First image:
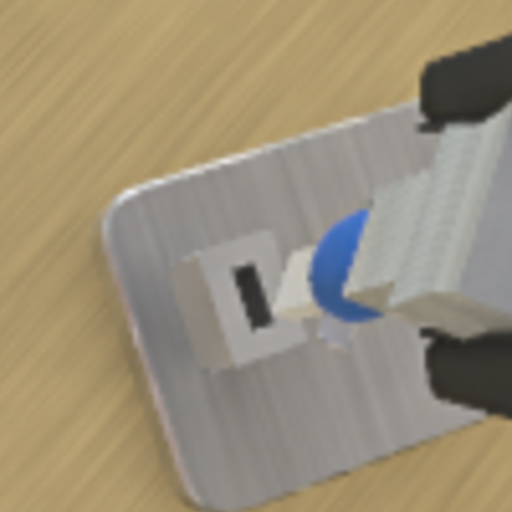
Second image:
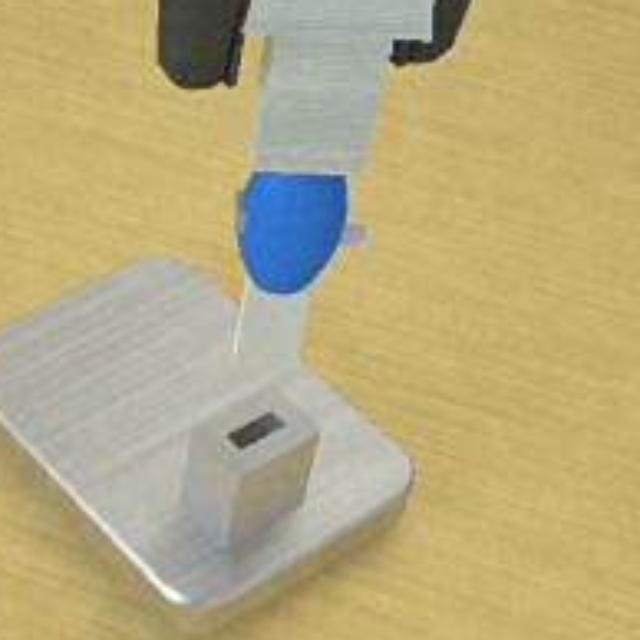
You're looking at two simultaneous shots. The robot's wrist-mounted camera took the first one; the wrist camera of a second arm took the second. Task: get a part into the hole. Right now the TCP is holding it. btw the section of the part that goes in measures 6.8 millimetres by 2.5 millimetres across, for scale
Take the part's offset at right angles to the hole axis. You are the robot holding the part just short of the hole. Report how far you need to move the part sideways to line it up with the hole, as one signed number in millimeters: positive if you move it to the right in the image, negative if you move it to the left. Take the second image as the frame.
+0.7 mm
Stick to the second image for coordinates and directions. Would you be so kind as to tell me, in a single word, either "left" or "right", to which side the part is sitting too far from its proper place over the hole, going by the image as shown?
left
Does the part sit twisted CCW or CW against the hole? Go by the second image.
It sits twisted 39° CW.
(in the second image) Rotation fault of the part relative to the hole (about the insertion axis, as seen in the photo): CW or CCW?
CW
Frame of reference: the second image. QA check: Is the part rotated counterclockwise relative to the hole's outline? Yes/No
No
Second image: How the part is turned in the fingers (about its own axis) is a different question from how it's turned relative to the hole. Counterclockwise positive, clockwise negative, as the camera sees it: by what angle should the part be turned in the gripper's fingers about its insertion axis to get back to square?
23°
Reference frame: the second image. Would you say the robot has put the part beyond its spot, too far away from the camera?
Yes
